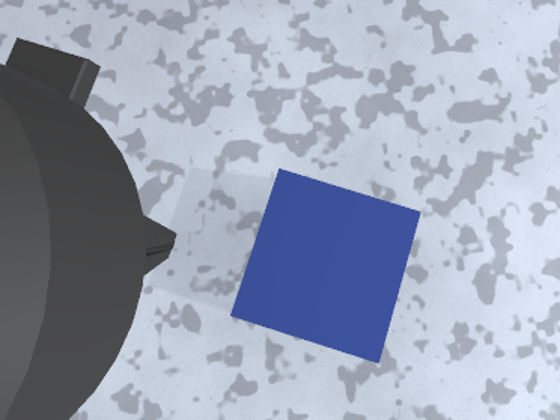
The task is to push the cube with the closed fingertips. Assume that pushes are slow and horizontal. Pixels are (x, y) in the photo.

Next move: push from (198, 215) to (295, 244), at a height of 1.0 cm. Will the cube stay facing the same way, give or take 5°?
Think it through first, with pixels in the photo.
In the photo, it goes mostly right.
The center of mass is at (330, 257).
The push's line passes through the center of mass.
Pushing right, through the center of mass, slides it with almost no turn.
Answer: Yes
